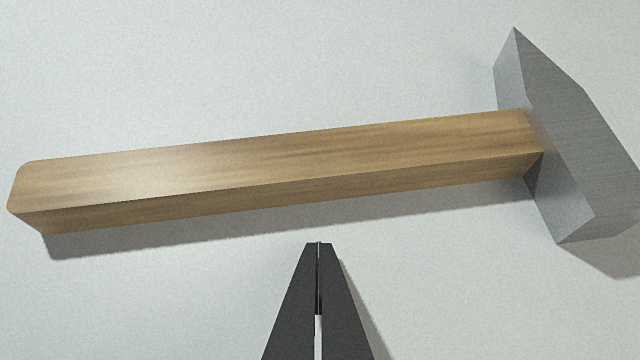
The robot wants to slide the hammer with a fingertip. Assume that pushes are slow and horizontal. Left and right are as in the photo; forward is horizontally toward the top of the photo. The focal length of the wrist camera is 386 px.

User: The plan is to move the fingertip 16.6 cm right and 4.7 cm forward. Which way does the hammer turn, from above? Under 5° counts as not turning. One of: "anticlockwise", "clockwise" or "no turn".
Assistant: anticlockwise

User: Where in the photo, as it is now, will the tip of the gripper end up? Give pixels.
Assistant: (639, 164)

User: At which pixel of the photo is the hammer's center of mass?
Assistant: (525, 144)

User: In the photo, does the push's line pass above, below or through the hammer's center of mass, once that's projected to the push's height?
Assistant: Below it

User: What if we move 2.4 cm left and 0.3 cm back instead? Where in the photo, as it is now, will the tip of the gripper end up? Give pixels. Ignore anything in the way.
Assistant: (264, 255)

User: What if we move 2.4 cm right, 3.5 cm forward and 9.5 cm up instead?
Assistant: (401, 14)
